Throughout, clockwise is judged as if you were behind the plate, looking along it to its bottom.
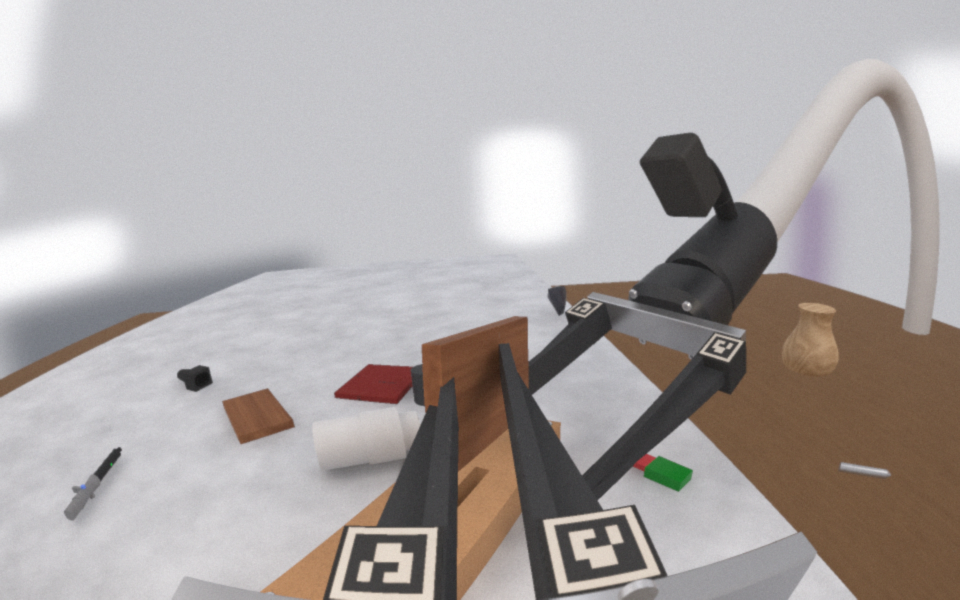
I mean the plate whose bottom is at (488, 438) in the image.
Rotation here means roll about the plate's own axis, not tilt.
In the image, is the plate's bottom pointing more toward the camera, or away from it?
Away

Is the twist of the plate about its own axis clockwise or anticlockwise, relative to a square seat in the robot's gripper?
Clockwise
